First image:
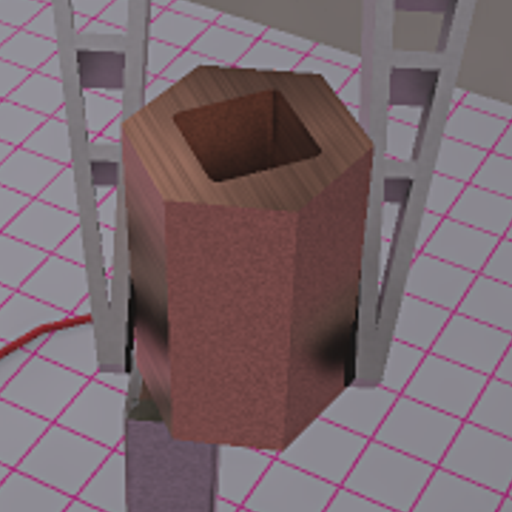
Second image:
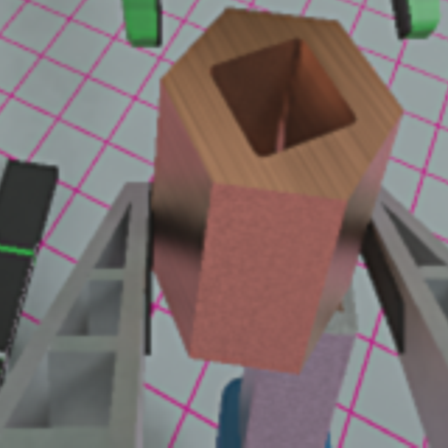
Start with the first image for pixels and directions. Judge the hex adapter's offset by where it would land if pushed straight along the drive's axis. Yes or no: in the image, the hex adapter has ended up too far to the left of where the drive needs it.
No
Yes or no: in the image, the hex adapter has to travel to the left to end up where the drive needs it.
Yes
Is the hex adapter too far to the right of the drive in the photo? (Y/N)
Y
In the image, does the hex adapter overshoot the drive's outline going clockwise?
No.
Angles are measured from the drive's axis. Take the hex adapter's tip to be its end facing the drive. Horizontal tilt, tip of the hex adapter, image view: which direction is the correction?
Left
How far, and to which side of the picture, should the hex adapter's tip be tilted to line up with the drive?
1.9° to the left
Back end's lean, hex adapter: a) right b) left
b
